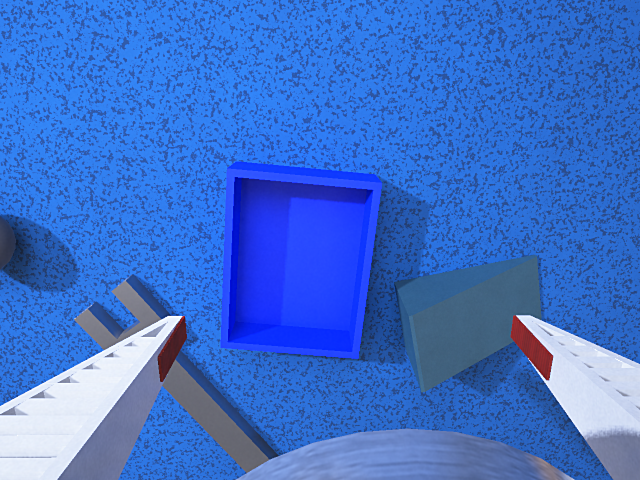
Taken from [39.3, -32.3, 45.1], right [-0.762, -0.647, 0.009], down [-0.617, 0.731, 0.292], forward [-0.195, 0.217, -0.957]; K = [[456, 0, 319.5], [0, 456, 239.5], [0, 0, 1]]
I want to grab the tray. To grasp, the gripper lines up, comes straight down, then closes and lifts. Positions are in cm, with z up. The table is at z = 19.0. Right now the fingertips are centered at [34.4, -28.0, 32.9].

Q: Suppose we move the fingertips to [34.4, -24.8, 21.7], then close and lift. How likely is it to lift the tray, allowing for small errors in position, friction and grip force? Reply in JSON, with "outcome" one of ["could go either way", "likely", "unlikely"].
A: {"outcome": "could go either way"}

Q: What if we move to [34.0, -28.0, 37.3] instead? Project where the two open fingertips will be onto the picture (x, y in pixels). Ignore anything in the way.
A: [143, 437] and [610, 435]

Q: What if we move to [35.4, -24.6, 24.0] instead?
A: [179, 277] and [374, 277]
